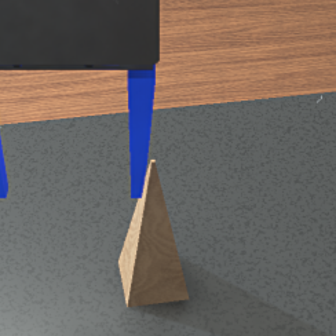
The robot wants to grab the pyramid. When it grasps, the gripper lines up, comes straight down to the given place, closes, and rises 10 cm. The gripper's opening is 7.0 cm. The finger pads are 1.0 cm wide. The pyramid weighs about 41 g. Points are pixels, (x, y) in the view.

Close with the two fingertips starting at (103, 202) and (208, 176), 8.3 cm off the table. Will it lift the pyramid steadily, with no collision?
Yes
